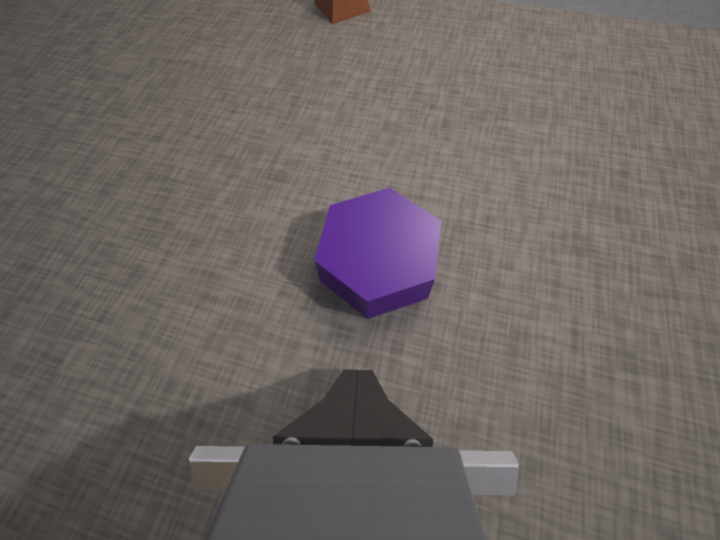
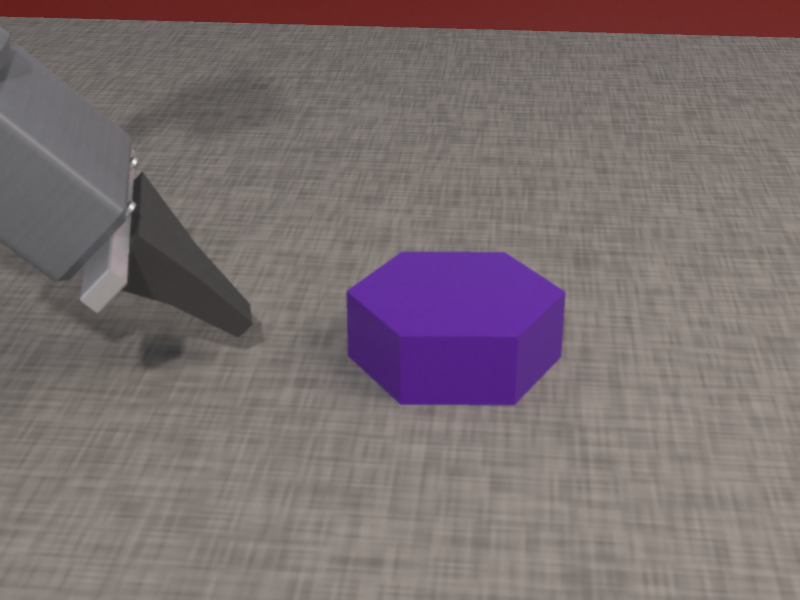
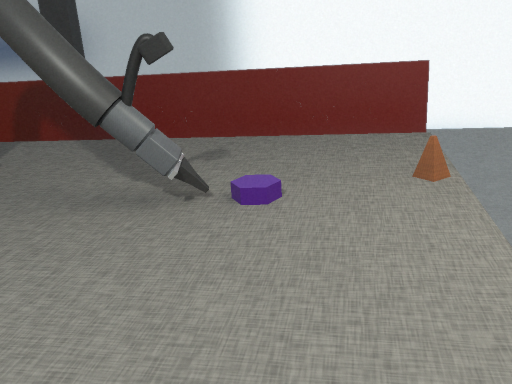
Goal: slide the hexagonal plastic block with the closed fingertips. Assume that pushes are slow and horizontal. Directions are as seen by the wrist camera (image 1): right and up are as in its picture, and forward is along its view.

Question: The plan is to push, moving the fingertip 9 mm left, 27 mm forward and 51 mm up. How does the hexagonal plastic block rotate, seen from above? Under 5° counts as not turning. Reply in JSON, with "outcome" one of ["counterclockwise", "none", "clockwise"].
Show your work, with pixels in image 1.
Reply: The push goes from (358, 375) to (339, 256).
In image 1, it goes mostly up.
The center of mass is at (378, 251).
The push's line passes left of the center of mass.
Pushing up, left of the center of mass, turns it clockwise.
Answer: {"outcome": "clockwise"}

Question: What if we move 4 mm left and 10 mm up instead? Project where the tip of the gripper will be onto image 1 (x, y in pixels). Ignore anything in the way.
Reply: (348, 351)

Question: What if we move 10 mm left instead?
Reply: (334, 375)
